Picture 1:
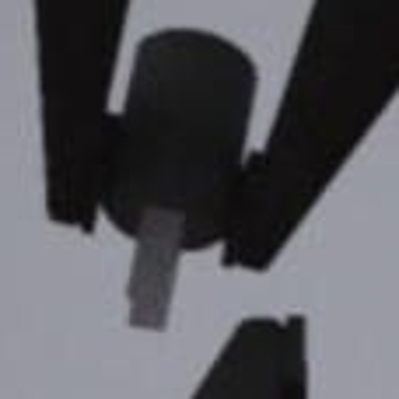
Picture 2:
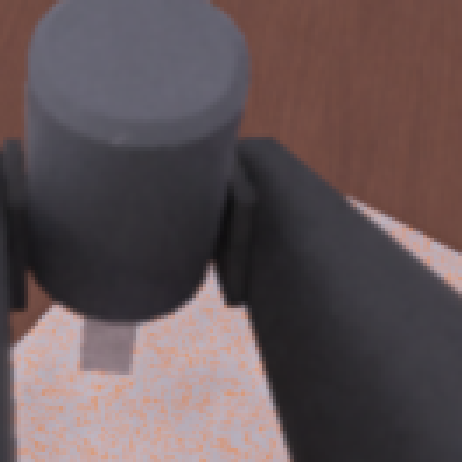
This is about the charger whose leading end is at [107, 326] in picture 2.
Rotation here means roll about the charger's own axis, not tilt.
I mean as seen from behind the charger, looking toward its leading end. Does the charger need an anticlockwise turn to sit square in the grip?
yes

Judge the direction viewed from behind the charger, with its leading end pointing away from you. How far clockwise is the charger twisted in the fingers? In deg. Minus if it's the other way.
8

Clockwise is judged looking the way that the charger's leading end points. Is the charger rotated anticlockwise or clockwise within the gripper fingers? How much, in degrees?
clockwise, 8 degrees

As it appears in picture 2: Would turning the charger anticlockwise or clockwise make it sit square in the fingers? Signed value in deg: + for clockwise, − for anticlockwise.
-8
